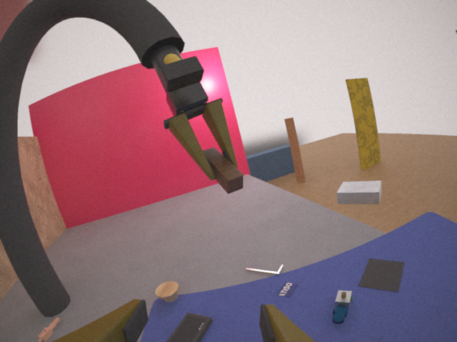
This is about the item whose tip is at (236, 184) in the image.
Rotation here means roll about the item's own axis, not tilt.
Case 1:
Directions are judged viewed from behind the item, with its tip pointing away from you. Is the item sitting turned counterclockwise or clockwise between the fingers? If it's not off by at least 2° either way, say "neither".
Counterclockwise
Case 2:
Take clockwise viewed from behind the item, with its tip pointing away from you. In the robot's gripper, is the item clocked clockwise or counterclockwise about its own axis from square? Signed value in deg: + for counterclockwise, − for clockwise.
10
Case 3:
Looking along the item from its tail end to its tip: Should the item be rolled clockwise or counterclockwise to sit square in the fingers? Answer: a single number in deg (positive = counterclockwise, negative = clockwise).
-10
